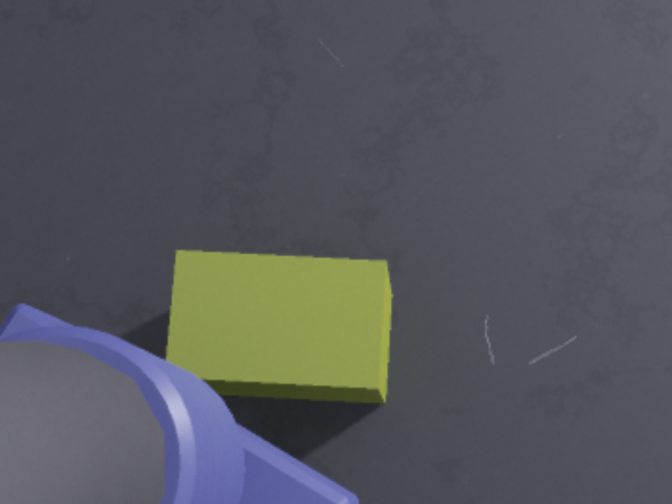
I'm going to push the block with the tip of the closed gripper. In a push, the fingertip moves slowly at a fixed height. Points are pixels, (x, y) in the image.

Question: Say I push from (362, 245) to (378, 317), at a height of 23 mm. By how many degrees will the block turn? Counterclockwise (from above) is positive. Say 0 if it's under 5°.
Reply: -27
